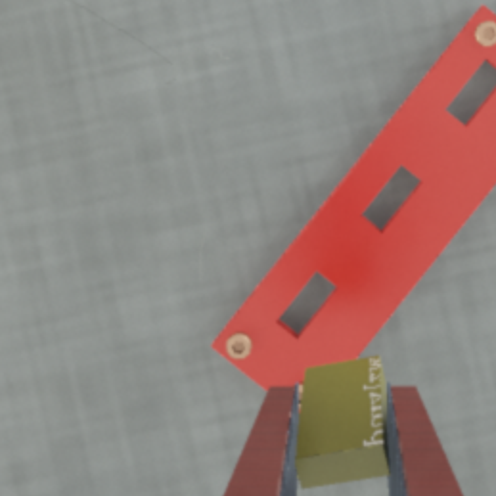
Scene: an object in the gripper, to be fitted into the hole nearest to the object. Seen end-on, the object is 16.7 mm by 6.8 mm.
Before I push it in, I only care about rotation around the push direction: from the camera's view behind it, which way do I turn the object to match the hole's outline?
Counterclockwise

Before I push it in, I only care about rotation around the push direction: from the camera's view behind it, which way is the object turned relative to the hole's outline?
Clockwise

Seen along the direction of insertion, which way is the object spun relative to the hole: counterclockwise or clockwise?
It's spun clockwise.

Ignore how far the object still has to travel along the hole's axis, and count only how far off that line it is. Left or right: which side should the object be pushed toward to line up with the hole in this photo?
left

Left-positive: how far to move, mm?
10.3 mm

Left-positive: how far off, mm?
-10.3 mm

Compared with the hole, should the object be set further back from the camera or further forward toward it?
Further forward

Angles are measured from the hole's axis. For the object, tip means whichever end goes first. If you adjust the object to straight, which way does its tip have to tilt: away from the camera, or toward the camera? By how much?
Away from the camera, 11 degrees

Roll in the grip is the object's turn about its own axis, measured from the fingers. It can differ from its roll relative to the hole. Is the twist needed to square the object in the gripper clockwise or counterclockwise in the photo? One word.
clockwise

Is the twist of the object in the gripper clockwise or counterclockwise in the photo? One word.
counterclockwise
